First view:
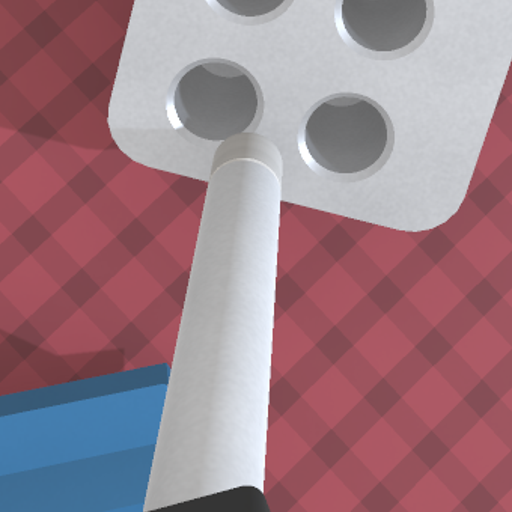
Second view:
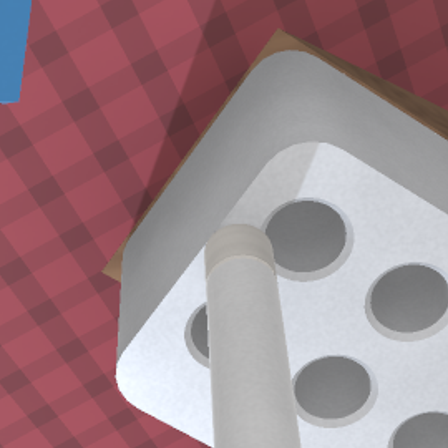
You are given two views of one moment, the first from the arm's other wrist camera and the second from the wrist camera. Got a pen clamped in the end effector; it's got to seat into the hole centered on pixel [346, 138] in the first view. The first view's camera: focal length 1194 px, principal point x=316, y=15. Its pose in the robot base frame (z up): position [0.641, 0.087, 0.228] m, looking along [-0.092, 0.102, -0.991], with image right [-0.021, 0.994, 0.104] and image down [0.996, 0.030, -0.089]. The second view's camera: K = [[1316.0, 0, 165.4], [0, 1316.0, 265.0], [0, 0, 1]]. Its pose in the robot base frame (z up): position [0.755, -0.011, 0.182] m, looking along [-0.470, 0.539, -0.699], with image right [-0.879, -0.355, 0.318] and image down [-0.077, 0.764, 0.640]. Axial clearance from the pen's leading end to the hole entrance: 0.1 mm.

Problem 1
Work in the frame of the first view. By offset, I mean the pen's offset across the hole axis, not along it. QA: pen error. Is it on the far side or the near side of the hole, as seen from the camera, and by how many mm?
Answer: Far side, 4.5 mm

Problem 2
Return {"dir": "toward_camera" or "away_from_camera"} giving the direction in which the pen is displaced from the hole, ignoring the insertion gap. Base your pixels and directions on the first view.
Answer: {"dir": "away_from_camera"}

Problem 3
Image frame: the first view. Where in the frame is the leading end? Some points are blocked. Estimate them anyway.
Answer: x=248, y=162

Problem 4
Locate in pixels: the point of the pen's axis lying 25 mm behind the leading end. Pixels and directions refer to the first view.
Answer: x=238, y=235

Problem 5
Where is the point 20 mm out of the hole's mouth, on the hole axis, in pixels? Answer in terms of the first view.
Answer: x=350, y=192

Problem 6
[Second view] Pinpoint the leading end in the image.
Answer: x=238, y=250

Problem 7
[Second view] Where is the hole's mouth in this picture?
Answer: x=230, y=334

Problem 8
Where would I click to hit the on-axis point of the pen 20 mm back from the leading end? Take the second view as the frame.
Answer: x=244, y=318

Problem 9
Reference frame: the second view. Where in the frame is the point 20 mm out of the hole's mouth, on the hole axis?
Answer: x=236, y=406

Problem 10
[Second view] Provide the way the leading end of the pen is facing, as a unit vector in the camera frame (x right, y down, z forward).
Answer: [0.00, -0.50, 0.87]

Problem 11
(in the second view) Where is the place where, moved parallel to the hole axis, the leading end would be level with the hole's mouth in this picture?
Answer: x=238, y=250

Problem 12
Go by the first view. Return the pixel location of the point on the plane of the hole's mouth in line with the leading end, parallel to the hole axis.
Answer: x=248, y=161
